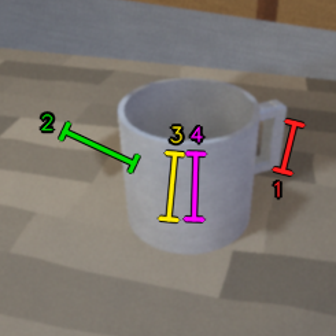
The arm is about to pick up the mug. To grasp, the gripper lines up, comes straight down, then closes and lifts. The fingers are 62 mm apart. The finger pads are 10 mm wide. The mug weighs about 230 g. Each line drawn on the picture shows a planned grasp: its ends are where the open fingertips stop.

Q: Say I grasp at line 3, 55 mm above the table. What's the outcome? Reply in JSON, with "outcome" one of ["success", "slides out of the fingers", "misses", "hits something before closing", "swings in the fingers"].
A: {"outcome": "success"}
